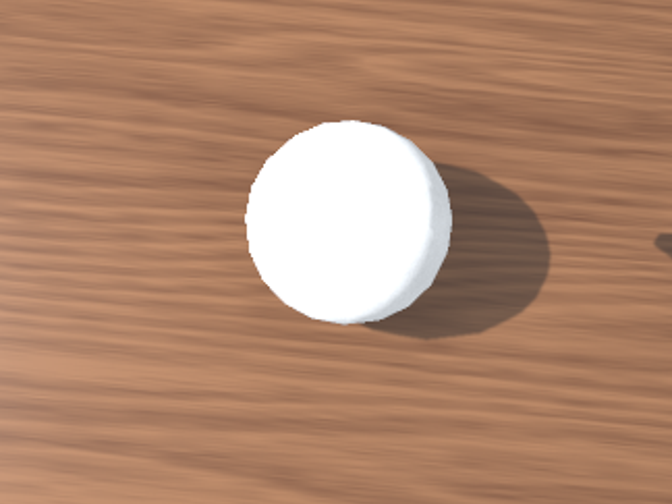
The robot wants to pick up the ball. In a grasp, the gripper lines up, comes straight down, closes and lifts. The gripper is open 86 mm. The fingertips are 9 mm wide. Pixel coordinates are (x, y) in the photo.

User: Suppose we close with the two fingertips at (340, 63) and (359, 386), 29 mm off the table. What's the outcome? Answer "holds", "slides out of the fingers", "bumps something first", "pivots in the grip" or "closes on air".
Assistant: holds
